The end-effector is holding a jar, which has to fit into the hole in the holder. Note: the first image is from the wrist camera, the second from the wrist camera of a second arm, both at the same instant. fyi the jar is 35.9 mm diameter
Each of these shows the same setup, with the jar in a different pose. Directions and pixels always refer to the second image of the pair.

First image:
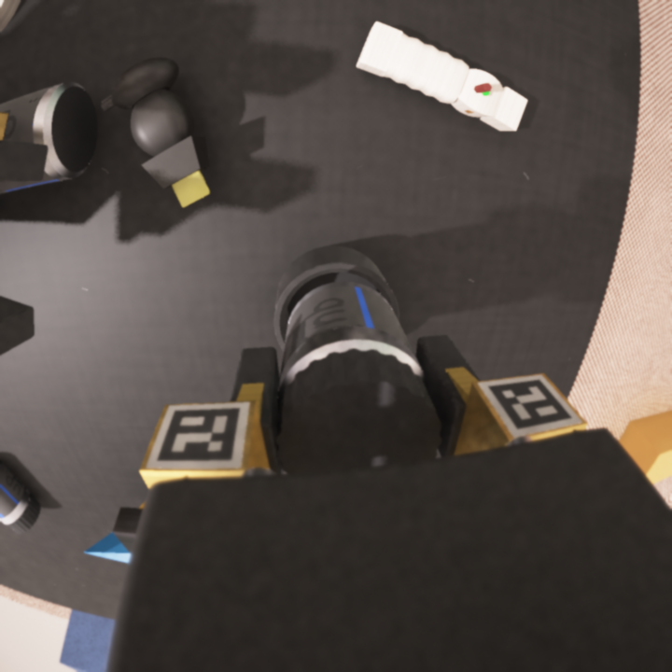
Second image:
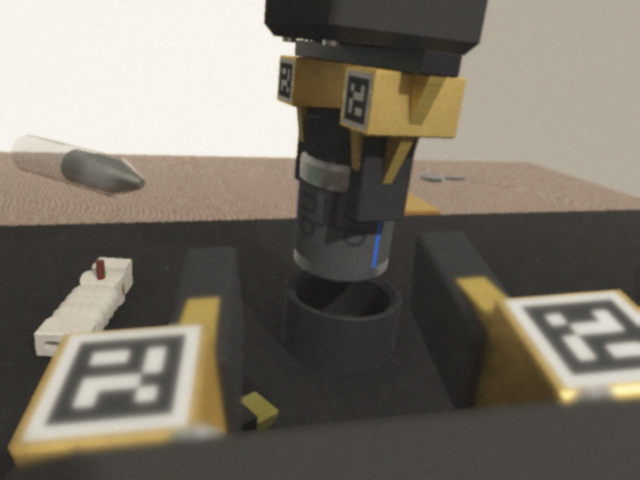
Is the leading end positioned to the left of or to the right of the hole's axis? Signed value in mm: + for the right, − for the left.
-2.8
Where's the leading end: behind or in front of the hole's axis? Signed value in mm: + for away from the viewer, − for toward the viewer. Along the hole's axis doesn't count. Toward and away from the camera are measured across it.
-1.1
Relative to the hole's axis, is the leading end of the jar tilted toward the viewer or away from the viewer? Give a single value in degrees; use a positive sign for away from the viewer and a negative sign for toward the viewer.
3
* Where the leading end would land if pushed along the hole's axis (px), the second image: [336, 290]

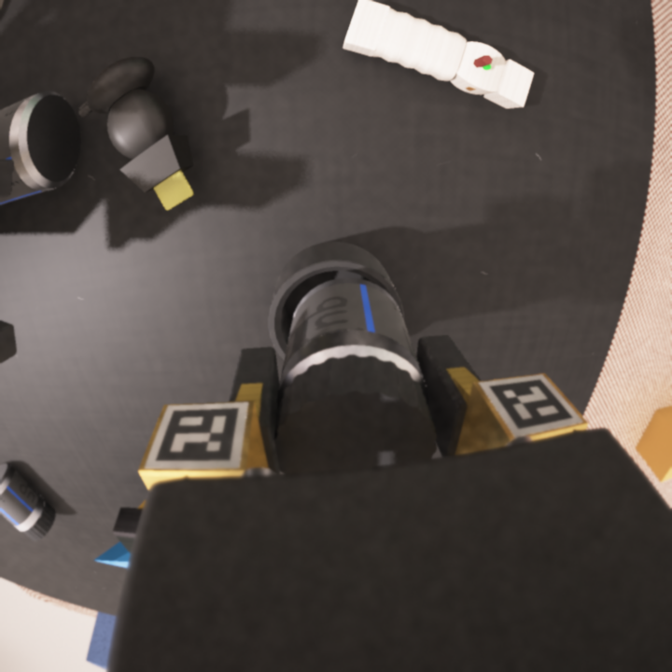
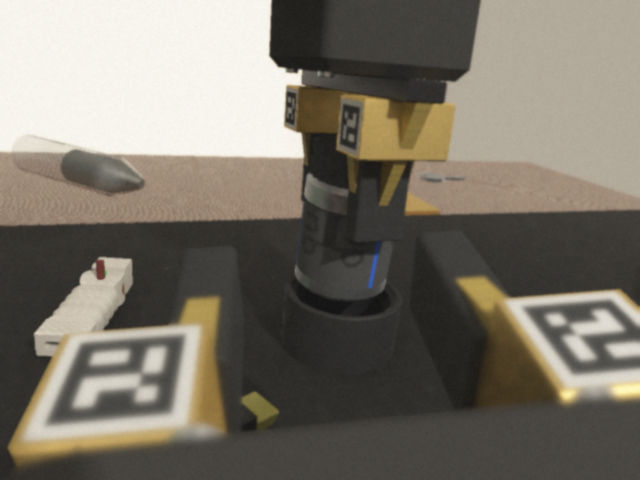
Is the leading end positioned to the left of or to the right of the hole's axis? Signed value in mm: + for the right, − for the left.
-2.2
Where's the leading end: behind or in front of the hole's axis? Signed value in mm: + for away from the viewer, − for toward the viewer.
2.7
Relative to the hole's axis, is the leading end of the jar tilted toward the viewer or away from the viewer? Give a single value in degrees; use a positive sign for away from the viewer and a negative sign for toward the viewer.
2
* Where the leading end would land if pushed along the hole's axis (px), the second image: [338, 286]

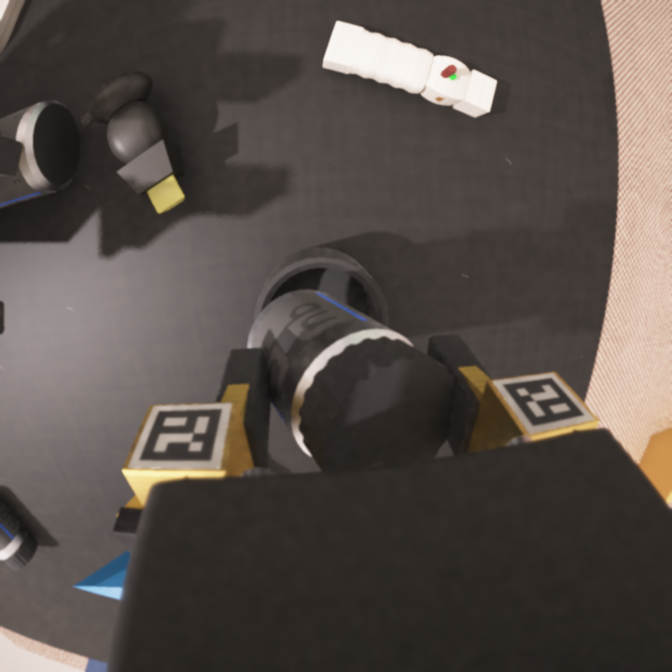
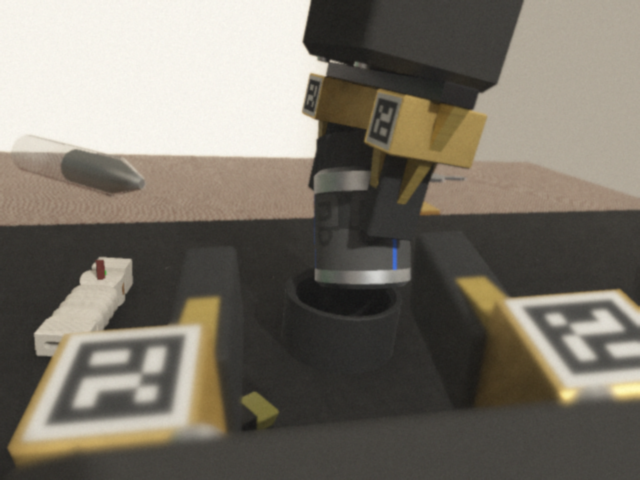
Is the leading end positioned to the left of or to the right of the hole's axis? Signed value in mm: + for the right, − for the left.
6.8
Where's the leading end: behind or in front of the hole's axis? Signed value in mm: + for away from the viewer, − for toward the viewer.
-5.2
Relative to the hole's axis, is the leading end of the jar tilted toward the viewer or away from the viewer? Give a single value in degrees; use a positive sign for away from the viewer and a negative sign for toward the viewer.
-19
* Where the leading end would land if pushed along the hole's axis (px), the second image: [360, 298]
